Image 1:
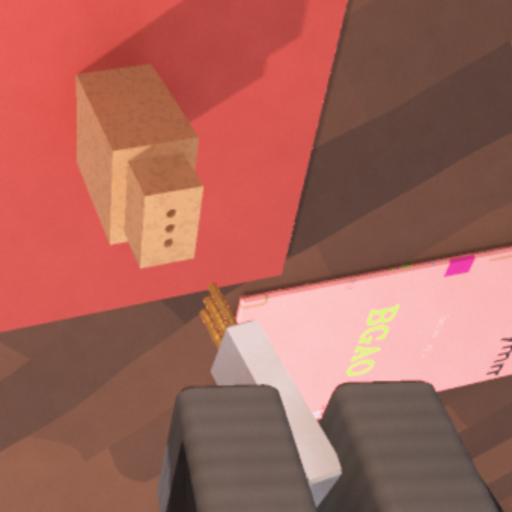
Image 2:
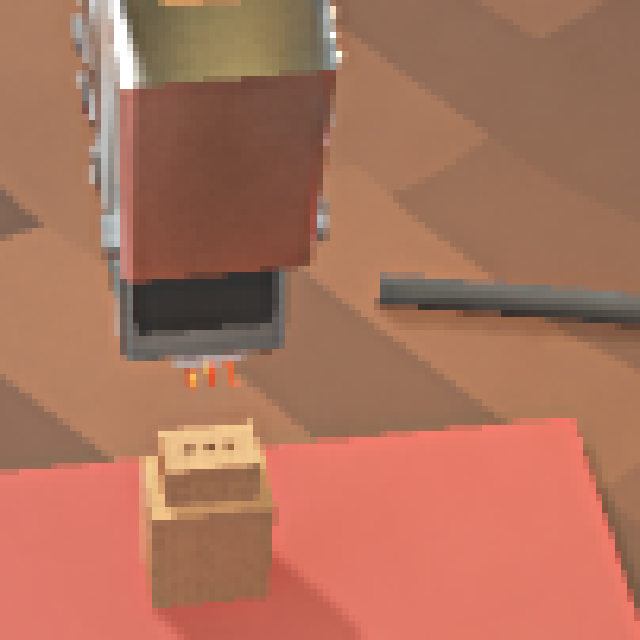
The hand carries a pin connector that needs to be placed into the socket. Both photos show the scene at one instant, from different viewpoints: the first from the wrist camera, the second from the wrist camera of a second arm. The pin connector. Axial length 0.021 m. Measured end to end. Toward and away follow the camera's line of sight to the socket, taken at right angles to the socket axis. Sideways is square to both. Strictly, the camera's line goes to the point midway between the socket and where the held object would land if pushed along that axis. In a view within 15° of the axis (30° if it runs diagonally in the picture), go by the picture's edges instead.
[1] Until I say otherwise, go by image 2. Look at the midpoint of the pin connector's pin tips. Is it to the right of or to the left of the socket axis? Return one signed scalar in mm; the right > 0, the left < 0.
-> 0.1

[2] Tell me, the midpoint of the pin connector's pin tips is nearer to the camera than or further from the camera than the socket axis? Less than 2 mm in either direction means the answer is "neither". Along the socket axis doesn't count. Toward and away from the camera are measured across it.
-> neither

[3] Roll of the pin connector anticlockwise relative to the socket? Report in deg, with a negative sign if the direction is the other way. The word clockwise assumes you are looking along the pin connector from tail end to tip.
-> -2

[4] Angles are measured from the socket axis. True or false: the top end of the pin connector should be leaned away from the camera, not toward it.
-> True

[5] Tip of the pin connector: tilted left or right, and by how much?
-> Right by 6°
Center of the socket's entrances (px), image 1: (170, 228)
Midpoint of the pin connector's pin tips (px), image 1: (207, 298)
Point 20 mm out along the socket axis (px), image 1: (240, 365)
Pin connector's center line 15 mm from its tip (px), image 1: (277, 427)
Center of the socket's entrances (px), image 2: (209, 447)
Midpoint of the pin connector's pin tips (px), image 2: (212, 385)
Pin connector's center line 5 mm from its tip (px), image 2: (209, 359)
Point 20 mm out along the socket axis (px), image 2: (213, 334)
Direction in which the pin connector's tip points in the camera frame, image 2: [0.12, 0.47, 0.87]
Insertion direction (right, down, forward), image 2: [0.01, 0.55, 0.83]
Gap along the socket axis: 11.4 mm
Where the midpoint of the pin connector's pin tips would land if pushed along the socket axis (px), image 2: (210, 447)
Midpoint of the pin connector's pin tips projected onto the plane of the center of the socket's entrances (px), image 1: (171, 228)

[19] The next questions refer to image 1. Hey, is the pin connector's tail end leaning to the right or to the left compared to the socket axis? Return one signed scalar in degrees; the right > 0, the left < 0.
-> 1

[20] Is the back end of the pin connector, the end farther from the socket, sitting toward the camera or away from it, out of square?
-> Away from it

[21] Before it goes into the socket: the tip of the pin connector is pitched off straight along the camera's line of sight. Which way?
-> Toward the lens
